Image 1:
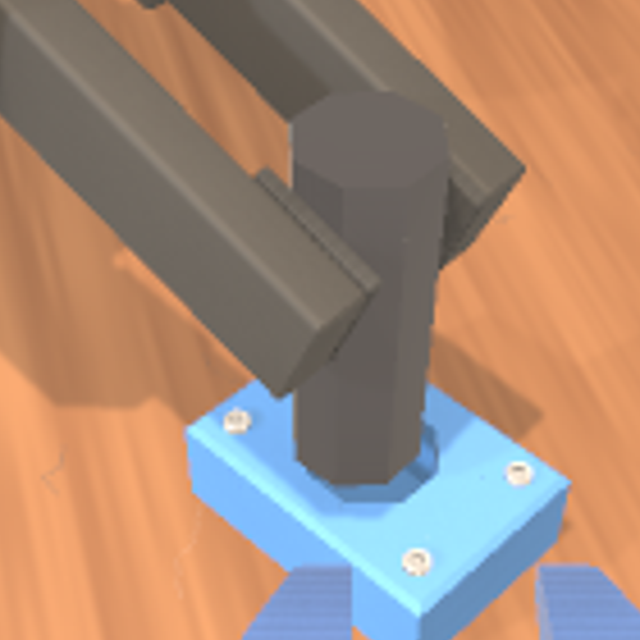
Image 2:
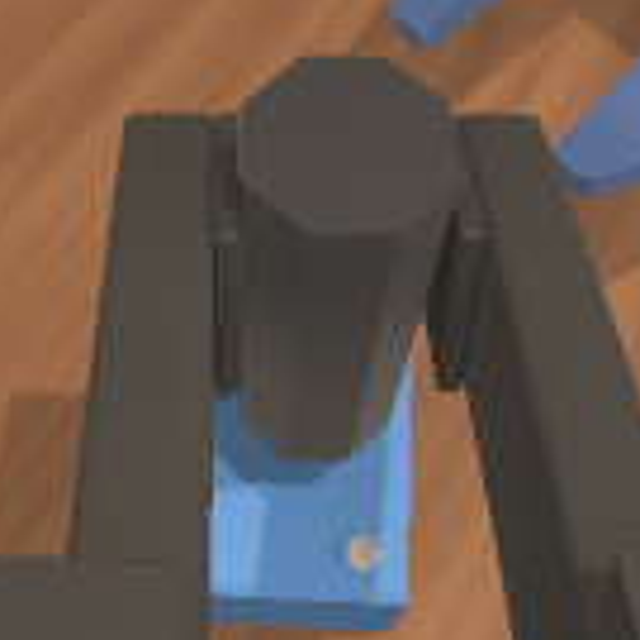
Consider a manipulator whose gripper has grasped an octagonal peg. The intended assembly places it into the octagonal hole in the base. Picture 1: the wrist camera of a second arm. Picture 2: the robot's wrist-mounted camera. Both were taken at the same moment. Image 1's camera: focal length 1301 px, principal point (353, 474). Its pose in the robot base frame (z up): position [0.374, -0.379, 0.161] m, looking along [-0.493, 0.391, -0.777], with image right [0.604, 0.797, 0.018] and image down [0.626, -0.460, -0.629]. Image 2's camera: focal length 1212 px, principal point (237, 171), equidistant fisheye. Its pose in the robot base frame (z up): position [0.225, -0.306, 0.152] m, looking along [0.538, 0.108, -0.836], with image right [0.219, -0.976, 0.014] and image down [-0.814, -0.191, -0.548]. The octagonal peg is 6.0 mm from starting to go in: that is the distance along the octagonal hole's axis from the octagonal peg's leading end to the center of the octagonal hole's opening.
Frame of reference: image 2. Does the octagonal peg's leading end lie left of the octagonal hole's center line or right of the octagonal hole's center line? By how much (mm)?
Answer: Right, 3.6 mm
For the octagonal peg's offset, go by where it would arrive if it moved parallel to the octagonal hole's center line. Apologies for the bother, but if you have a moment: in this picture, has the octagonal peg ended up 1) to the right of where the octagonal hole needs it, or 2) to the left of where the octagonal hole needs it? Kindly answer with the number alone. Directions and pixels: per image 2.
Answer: 1
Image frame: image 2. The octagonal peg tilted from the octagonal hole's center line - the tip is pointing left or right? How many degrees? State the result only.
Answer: Right, 0.9°
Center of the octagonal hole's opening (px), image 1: (372, 450)
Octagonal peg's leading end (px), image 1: (355, 437)
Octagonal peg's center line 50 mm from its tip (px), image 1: (368, 141)
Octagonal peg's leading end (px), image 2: (314, 390)
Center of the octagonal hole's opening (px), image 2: (280, 408)
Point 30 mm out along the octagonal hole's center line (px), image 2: (294, 292)
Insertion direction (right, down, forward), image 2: [-0.01, 0.55, 0.84]
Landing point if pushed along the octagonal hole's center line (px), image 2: (311, 410)
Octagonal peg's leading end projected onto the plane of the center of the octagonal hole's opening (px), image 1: (354, 464)
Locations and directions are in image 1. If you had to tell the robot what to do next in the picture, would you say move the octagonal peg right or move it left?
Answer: I'd say move it right.
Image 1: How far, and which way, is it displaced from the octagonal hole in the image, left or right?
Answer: 2.5 mm left
